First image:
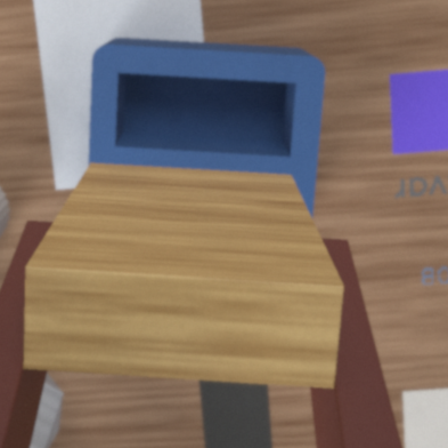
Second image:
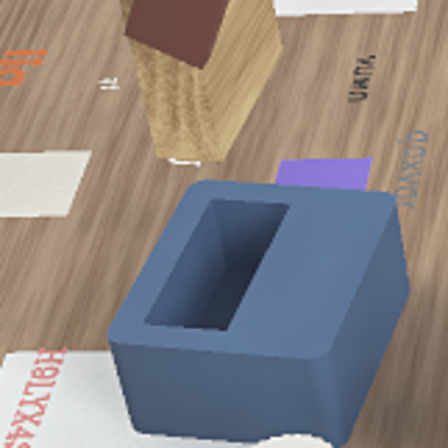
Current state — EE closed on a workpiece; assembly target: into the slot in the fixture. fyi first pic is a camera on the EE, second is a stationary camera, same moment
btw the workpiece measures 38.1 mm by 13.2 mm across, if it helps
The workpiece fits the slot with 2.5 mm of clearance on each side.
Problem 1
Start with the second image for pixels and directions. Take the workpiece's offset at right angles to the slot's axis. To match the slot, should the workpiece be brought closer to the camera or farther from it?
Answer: Farther
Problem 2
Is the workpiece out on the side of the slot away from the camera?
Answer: No
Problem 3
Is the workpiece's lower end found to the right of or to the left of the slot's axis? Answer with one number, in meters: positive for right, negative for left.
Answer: 0.0076
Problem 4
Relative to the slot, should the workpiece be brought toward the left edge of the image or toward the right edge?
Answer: It should be brought toward the left edge.
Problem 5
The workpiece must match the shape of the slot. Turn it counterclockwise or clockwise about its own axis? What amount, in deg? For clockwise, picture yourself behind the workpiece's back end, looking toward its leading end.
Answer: 0 degrees
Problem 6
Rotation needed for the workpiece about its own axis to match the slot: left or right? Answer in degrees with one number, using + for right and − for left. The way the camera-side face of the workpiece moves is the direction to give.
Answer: 0
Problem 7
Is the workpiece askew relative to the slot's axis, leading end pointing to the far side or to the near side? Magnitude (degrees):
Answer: 0 degrees
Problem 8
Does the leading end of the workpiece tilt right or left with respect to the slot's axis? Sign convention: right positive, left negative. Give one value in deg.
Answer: 0
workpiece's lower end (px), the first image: [188, 202]
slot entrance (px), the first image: [204, 115]
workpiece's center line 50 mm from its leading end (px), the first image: [182, 314]
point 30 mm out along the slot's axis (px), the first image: [205, 140]
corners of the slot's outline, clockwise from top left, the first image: [118, 72], [296, 83], [290, 157], [115, 146]
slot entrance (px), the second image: [218, 262]
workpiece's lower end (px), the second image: [222, 104]
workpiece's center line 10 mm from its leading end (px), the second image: [212, 61]
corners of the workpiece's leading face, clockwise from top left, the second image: [221, 49], [283, 52], [222, 162], [157, 158]
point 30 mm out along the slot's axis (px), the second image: [191, 145]
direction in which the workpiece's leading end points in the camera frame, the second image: [0.07, 0.75, 0.66]
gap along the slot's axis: 0.0424 m
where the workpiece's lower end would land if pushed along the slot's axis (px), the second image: [258, 273]
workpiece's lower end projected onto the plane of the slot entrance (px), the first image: [191, 153]
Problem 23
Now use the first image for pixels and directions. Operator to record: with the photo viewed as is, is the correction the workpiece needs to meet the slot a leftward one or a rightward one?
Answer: Rightward
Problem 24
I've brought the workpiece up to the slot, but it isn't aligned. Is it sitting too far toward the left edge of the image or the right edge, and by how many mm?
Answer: The left edge, 3.2 mm
